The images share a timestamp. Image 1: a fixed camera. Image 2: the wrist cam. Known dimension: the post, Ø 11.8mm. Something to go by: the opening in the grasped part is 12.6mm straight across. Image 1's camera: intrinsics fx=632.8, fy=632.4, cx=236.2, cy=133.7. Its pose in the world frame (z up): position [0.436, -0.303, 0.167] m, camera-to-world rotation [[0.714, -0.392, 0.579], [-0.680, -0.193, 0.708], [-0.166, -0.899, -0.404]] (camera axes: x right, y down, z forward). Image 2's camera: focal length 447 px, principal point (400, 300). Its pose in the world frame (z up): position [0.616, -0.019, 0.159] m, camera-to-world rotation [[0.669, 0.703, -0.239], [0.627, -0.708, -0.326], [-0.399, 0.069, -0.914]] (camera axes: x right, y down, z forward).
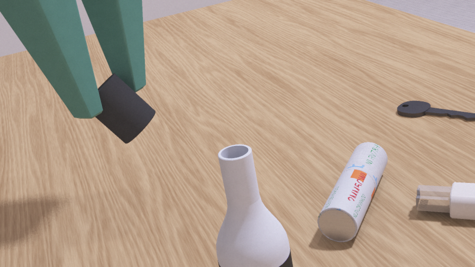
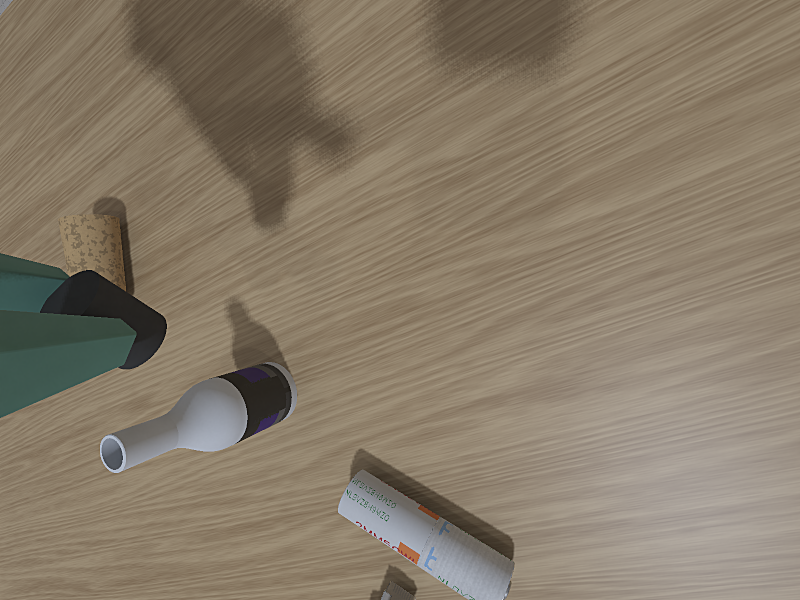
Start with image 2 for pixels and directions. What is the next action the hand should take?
Swing the grasped part's tail end 33° down in the image and 12° away from the camera, pivoting on its leading end. Shift the grasped part 28 mm down in the image and 31 mm away from the camera. Then slide it straight on.
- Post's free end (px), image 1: (234, 151)
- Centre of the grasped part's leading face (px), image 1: (140, 127)
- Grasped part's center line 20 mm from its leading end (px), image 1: (100, 91)
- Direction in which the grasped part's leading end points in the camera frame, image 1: [0.70, 0.66, 0.27]
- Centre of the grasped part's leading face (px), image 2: (141, 340)
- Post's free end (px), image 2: (112, 454)
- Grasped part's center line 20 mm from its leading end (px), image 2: (72, 302)
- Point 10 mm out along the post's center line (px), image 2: (76, 467)
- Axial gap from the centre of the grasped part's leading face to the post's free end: 5 mm
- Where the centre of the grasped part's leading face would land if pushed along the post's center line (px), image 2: (157, 338)
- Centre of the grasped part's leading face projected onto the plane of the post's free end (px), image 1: (143, 138)
